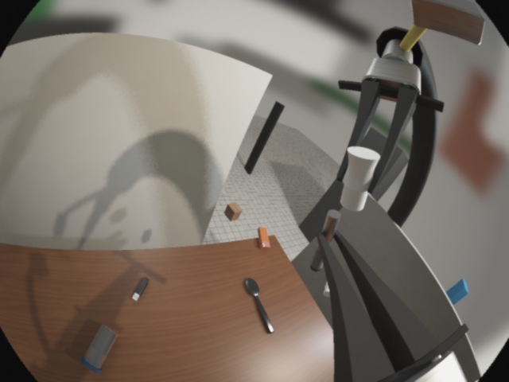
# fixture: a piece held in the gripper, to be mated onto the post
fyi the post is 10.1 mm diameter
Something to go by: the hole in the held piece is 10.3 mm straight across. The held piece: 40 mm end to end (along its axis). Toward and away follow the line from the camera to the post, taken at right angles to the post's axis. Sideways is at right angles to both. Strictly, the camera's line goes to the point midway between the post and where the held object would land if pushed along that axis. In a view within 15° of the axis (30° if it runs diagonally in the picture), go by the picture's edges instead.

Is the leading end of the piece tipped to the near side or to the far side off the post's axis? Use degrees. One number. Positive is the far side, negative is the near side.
2
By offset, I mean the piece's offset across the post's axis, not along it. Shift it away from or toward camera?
Toward
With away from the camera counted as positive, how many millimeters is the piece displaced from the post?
8.8 mm
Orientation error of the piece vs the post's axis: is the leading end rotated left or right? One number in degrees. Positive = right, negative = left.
2
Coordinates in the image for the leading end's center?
(352, 203)
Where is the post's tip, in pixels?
(334, 213)
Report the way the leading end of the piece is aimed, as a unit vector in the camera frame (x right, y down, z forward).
[0.06, 0.84, 0.54]
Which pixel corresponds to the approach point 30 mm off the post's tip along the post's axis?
(344, 177)
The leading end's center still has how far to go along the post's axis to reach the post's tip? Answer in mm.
7.4 mm
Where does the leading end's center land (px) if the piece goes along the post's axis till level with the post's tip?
(349, 211)
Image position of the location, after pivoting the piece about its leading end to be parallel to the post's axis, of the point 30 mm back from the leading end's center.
(362, 166)
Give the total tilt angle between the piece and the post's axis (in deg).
3 degrees
